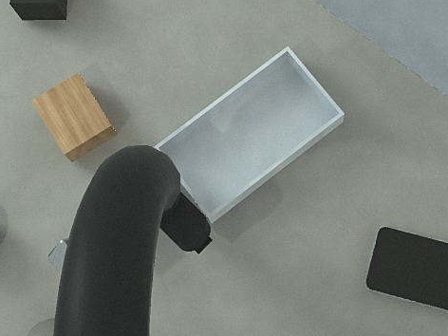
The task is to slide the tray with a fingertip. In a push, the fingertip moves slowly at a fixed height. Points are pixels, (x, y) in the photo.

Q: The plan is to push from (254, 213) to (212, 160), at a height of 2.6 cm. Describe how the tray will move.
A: It slides, and turns clockwise by about 30° (seen from above).
